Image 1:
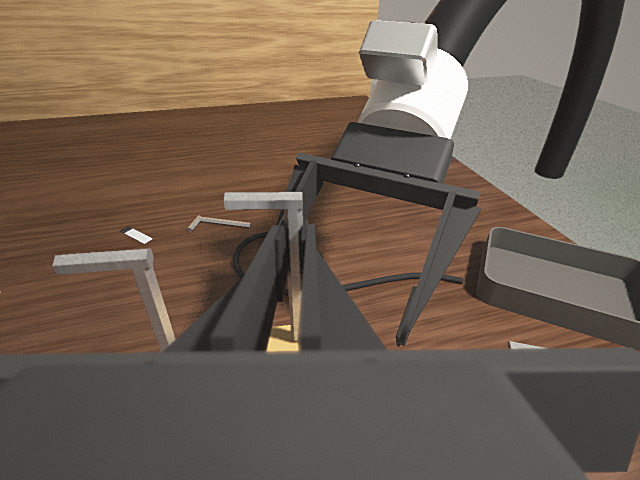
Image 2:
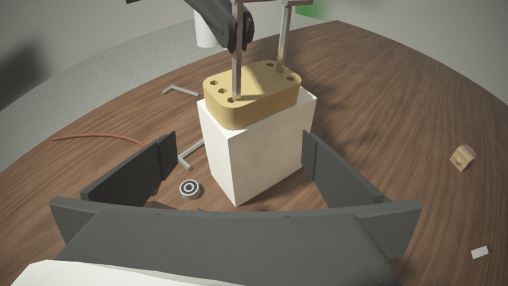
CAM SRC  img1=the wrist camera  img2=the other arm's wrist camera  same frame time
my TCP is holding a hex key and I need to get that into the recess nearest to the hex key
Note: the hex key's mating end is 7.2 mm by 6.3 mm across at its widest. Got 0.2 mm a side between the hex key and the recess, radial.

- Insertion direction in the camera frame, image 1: [0.00, 0.84, 0.54]
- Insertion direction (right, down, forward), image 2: [-0.04, 0.67, 0.74]
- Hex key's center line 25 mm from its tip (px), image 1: [296, 296]
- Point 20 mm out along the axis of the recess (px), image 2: [231, 76]
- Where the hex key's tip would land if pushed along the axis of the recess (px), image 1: [298, 338]
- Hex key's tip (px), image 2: [236, 96]
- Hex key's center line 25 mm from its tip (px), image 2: [236, 67]
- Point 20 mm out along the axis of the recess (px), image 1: [305, 308]
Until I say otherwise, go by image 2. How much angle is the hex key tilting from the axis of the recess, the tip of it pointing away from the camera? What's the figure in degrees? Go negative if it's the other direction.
1
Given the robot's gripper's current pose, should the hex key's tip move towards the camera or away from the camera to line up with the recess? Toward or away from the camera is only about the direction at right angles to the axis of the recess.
Towards
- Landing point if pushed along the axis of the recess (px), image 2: [236, 98]
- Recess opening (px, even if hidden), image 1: [306, 338]
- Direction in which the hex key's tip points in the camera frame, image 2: [-0.06, 0.65, 0.76]
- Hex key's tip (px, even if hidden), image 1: [298, 336]
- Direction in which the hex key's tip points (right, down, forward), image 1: [0.00, 0.85, 0.52]
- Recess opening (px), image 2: [231, 99]
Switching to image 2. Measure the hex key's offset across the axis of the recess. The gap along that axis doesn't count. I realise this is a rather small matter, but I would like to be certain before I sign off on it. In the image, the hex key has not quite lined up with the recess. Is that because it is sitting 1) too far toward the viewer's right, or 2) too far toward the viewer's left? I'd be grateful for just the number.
1
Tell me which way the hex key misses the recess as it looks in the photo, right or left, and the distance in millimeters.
Right, 3 millimeters
